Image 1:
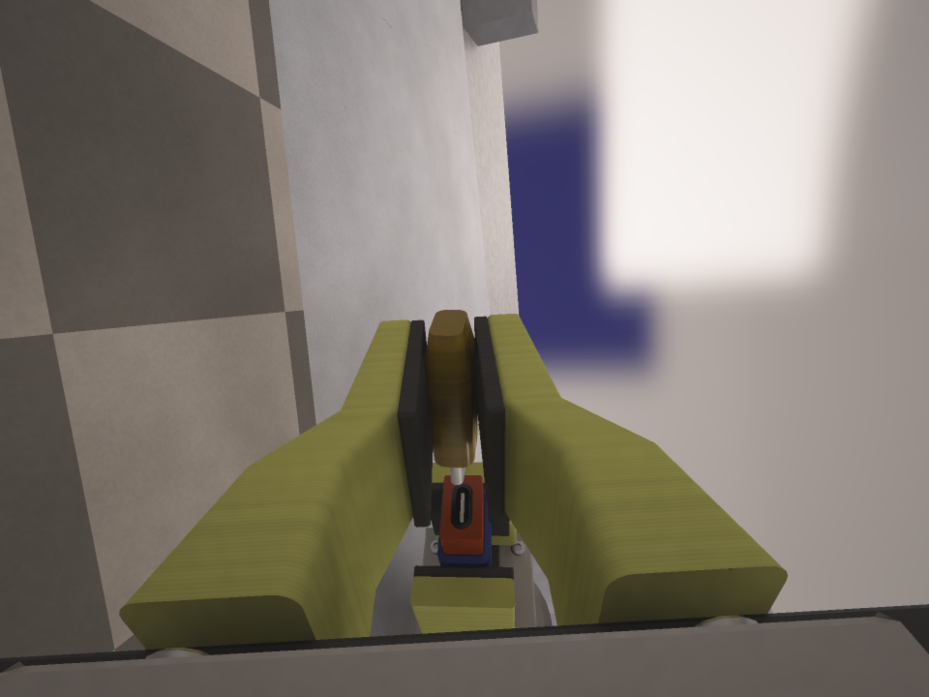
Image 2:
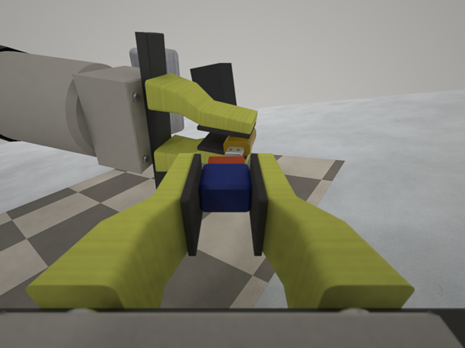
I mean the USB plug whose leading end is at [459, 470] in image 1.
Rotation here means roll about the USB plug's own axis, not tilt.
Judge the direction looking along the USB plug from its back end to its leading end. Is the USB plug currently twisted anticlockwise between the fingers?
no
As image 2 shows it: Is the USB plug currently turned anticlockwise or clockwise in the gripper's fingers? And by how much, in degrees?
8.6° anticlockwise
